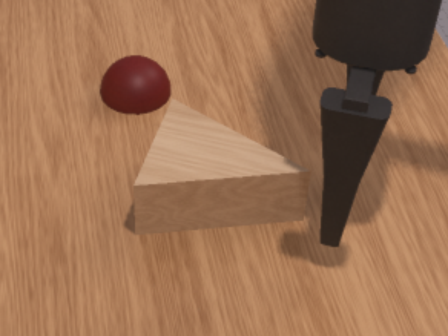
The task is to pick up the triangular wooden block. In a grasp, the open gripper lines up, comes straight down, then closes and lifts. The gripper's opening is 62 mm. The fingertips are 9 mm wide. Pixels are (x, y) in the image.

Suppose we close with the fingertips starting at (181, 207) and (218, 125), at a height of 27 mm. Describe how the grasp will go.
It's held firmly, and lifts cleanly.
